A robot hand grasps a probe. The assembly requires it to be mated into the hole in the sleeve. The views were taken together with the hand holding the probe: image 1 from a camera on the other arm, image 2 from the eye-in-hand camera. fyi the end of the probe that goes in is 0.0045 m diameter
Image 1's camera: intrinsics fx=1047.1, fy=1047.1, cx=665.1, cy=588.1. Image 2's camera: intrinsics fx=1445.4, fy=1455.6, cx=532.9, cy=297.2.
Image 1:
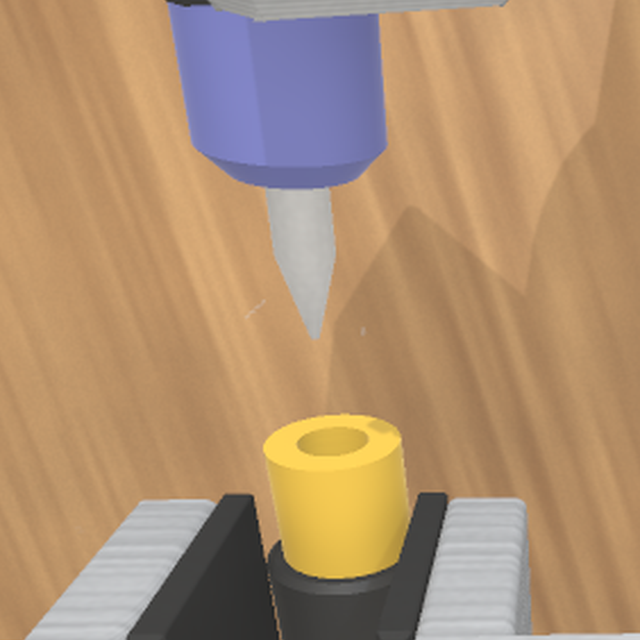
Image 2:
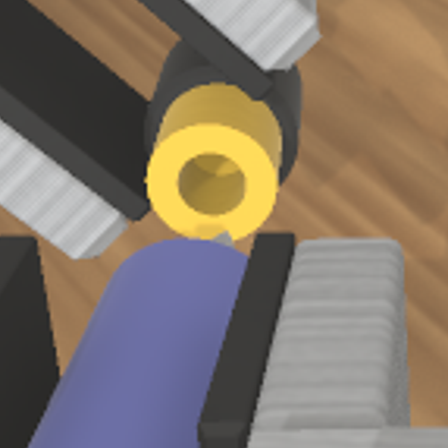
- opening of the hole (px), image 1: [333, 441]
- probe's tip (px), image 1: [315, 337]
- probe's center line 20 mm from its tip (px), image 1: [281, 58]
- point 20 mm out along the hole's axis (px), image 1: [294, 185]
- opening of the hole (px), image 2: [212, 184]
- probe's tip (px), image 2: [226, 234]
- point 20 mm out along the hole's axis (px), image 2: [188, 295]
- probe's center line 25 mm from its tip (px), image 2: [168, 398]
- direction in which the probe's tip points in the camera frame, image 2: [-0.04, -0.46, 0.89]
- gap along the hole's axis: 0.81 cm
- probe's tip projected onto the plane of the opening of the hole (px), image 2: [233, 193]
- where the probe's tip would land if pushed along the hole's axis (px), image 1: [329, 432]
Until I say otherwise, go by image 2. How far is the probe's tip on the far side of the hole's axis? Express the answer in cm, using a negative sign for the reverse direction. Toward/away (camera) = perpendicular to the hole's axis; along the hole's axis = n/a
0.04
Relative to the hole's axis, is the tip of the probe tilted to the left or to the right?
right
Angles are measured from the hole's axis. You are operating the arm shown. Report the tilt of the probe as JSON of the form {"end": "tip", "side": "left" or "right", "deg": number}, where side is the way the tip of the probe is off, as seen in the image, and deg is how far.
{"end": "tip", "side": "right", "deg": 4}
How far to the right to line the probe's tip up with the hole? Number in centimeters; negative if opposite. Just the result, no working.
-0.19
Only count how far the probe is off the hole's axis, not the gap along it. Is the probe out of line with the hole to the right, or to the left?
right
